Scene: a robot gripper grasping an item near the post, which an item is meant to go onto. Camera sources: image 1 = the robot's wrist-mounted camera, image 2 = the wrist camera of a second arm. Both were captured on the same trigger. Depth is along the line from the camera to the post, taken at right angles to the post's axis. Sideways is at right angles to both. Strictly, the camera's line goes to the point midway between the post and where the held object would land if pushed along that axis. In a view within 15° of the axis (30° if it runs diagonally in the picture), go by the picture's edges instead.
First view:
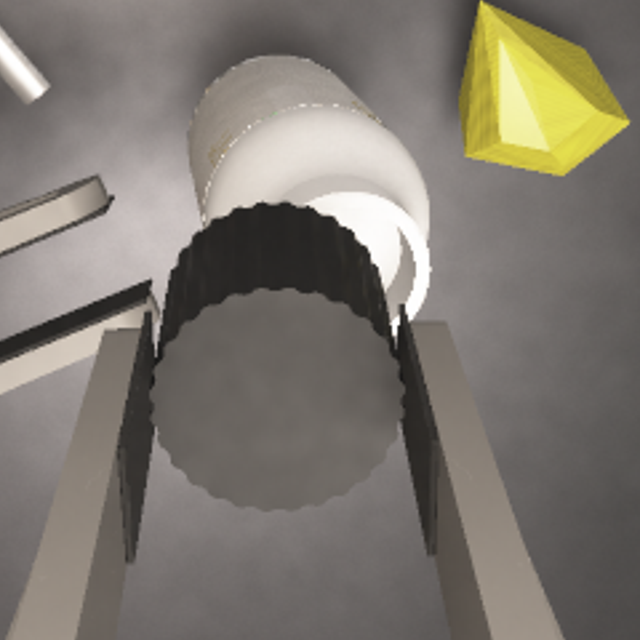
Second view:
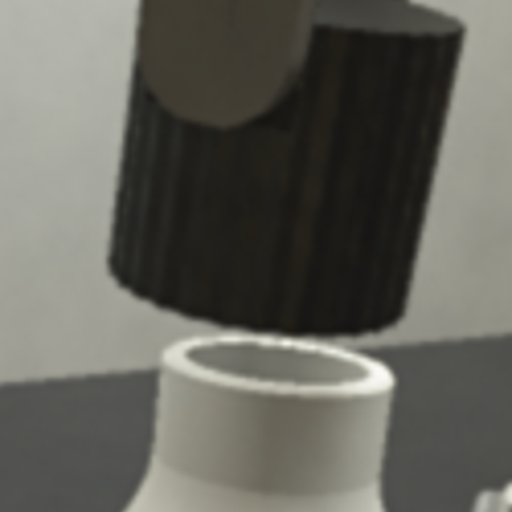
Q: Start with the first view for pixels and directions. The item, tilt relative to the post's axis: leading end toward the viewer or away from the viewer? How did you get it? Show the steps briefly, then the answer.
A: Leading end at (275, 303)
30 mm back along its center line: (277, 397)
If it were straight, that would be at (300, 378)
The difference has a component of 9.2 px away from the viewer
At about 6.79 px/mm, that's 9.2 / 6.79 = 1.4 mm
Its back end leans asin(1.4 / 30) = 3° that way, so its leading end points toward the viewer
Answer: toward
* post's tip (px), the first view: (347, 275)
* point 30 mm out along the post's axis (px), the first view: (382, 340)
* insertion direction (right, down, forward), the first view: [-0.13, -0.29, 0.95]
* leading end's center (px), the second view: (256, 286)
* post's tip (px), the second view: (278, 362)
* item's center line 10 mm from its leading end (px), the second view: (270, 200)
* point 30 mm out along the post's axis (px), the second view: (307, 114)
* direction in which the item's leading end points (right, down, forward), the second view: [-0.15, 0.88, 0.45]
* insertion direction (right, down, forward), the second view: [-0.10, 0.94, 0.33]
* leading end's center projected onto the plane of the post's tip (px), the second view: (245, 382)
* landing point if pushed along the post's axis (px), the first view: (267, 280)

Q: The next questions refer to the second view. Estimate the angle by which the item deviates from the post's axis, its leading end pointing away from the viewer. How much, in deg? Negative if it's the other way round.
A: 7

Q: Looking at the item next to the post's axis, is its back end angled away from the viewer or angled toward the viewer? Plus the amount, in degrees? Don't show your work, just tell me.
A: 7° toward
